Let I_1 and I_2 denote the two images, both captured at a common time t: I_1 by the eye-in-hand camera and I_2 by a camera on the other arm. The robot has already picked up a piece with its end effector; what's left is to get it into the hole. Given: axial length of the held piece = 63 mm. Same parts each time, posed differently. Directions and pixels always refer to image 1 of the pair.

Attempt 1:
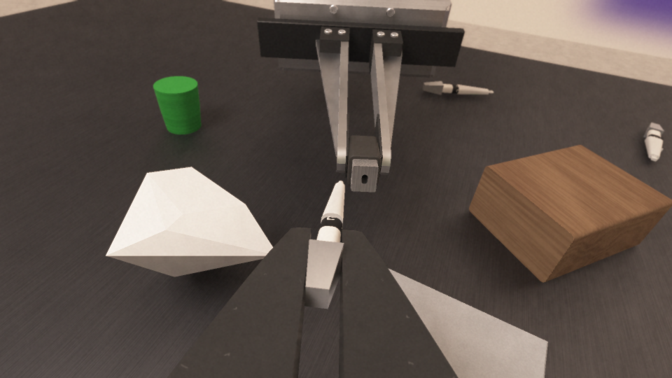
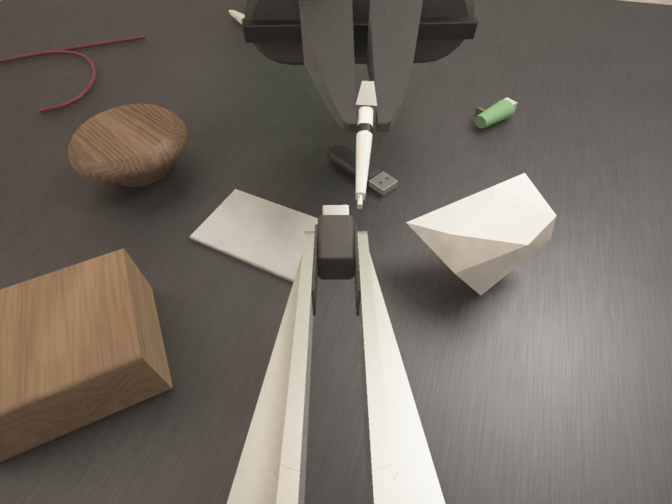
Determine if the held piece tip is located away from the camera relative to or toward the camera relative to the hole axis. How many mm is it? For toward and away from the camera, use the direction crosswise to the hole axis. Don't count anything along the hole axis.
toward, 0.6 mm
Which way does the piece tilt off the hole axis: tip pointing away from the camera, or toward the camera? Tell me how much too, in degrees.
away, 9°
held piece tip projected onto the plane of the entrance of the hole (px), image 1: (340, 179)
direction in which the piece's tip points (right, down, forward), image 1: [0.10, -0.41, 0.91]

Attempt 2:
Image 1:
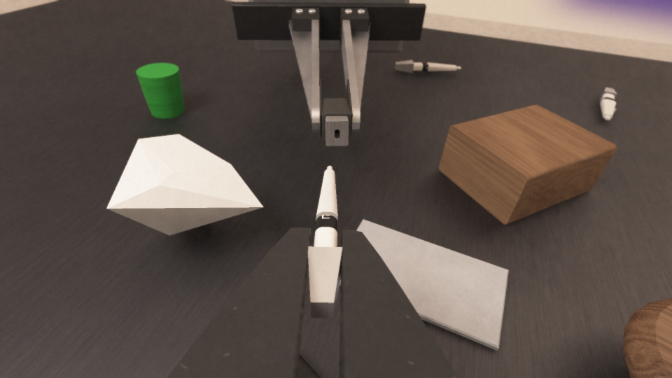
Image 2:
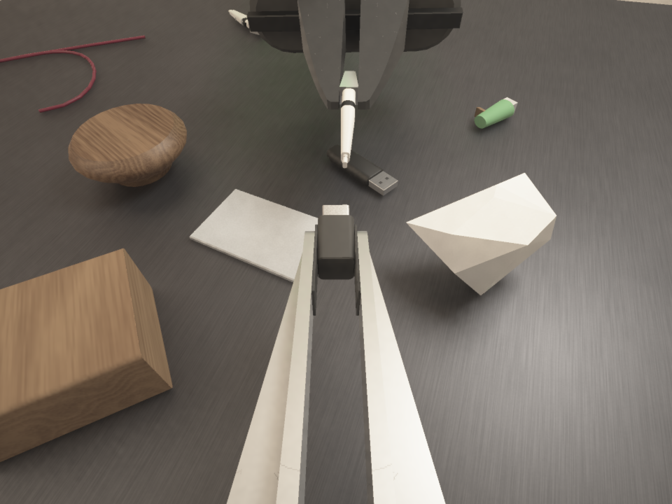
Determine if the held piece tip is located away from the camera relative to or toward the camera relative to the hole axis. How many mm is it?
away, 1.1 mm
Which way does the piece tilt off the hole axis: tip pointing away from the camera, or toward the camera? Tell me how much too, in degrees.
0°
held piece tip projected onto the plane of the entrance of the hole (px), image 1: (327, 137)
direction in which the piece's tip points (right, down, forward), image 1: [0.01, -0.56, 0.83]

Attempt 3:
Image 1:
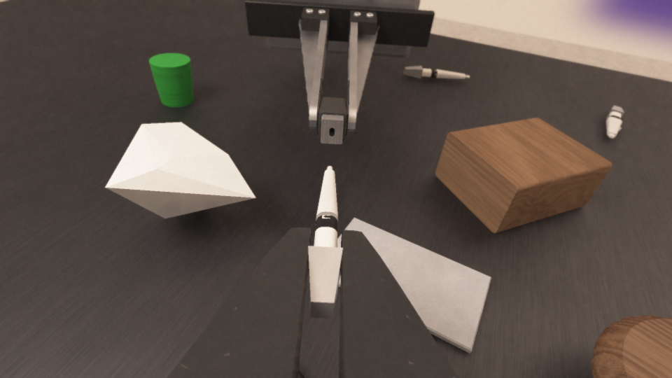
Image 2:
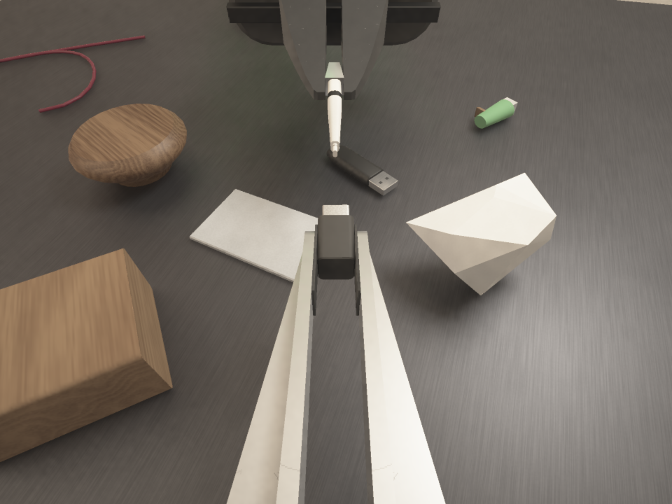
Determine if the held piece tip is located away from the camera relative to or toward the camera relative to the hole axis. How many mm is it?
0.0 mm
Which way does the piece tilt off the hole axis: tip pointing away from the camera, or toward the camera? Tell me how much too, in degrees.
0°
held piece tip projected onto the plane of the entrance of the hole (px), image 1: (331, 132)
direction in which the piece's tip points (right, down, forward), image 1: [0.01, -0.55, 0.83]

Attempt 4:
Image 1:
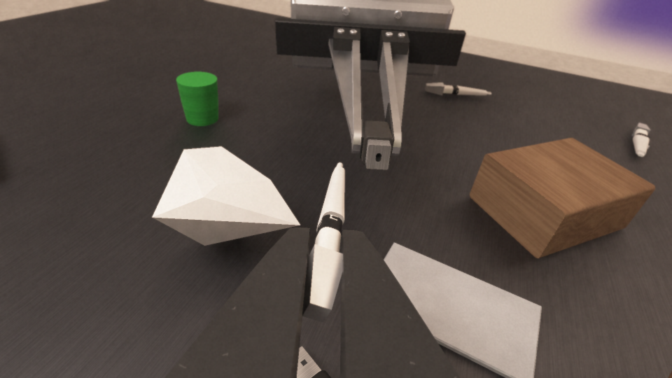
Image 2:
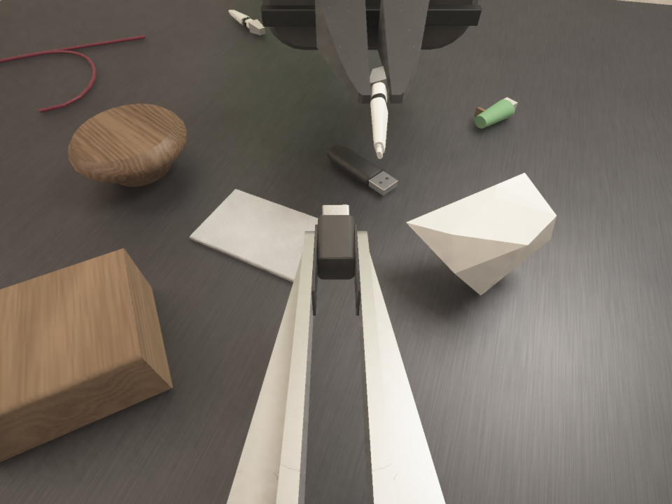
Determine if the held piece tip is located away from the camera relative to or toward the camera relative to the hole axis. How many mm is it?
toward, 10.4 mm
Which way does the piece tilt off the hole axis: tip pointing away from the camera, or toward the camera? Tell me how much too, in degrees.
toward, 3°
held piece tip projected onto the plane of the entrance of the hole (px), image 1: (339, 139)
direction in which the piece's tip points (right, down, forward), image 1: [0.09, -0.59, 0.80]
